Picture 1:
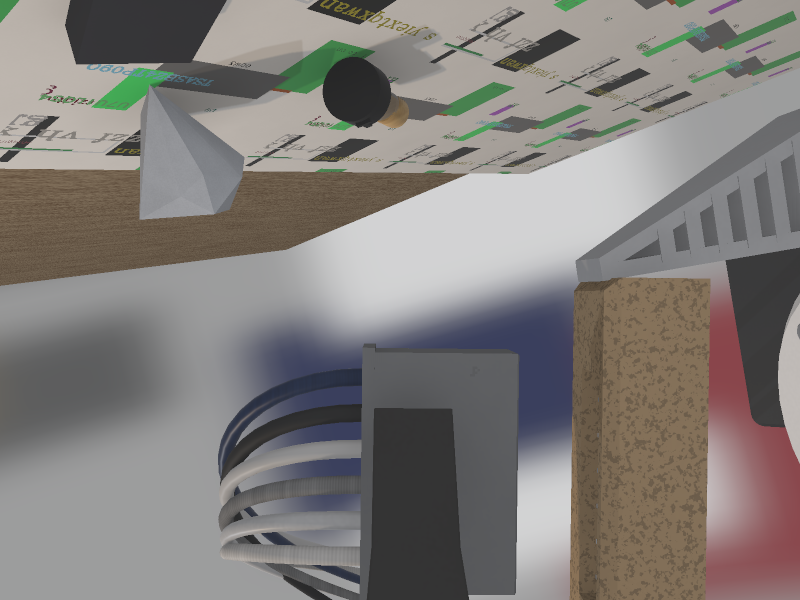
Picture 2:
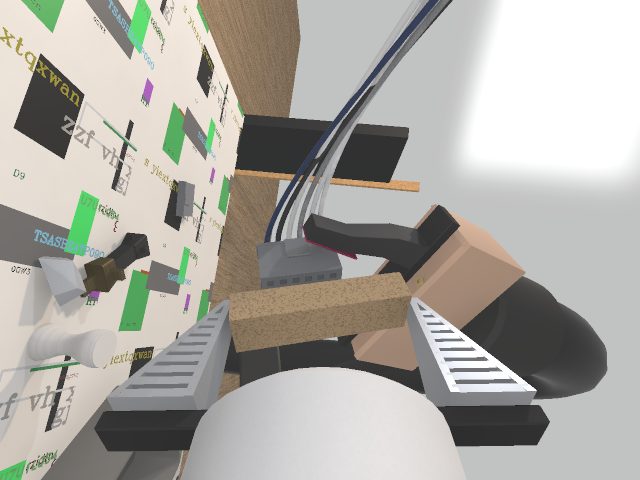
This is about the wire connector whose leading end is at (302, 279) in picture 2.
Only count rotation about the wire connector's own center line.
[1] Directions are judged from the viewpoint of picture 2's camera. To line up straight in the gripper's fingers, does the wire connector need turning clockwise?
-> Yes
